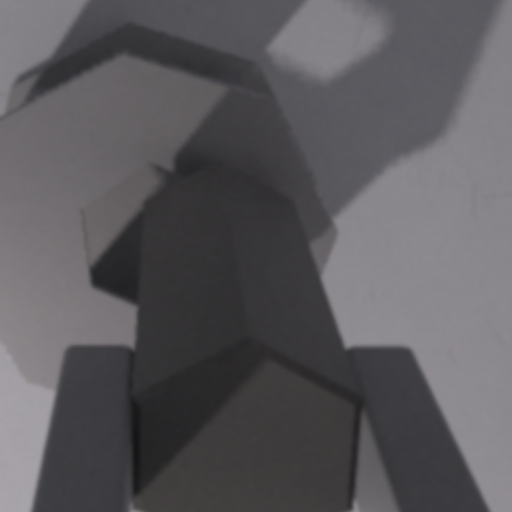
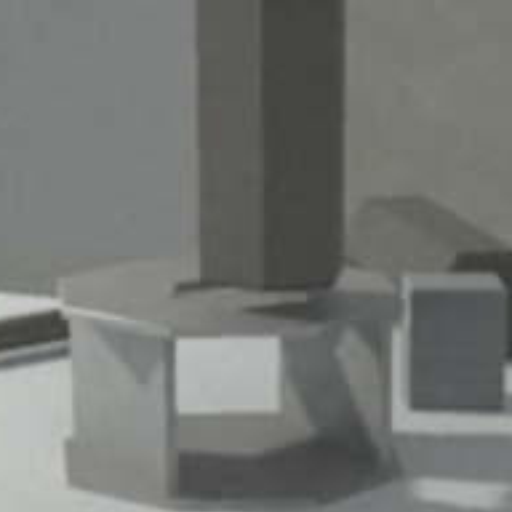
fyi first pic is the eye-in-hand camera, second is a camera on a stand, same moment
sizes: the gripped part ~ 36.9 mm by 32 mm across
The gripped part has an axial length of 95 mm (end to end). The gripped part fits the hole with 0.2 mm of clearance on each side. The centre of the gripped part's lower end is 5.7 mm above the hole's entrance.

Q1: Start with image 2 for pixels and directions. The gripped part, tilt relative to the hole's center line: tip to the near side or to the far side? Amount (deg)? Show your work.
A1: If it were straight, the gripped part would be seen about 78° from end-on
It's seen about 78° from end-on
Its tail end leans 78 - 78 = 0°
=> 0°
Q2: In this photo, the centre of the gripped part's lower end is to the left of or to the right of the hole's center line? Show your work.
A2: Tip at [272, 278], hole at [240, 291]
Gap along the axis ≈ 5.7 mm
Pushed straight in, it lands at [272, 301]
Its miss has a component of 32.0 px right
Scale that way ≈ 4.19 px/mm
Offset = 32.0 / 4.19 = 7.6 mm
=> Right
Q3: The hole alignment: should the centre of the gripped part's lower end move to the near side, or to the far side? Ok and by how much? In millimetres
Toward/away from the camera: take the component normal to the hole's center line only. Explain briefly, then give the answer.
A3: Image 2: tip at [272, 278], hole at [240, 291]
Image 1: tip at [218, 239], hole at [157, 242]
Let g be the gap along the axis, d the offset away from image 2's camera, and s the offset to the right in image 2
s ≈ 7.6 mm
In image 2 it looks 3.3 mm out along the axis: 0.98 g + 0.21 d = 3.3
In image 1 it looks 13.2 mm across the axis (right is positive): -0.93 d + 0.36 s = 13.2
Solving: g = 5.8 mm, d = -11.3 mm
=> Far side, 11.3 mm
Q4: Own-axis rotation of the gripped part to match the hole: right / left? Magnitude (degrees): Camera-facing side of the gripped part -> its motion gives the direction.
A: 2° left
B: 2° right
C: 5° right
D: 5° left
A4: C
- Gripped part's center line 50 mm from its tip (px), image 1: [229, 331]
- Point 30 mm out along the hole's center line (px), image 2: [239, 166]
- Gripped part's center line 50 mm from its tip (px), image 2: [271, 63]
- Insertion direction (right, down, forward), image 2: [-0.02, 0.94, 0.34]
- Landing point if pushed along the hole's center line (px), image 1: [217, 231]
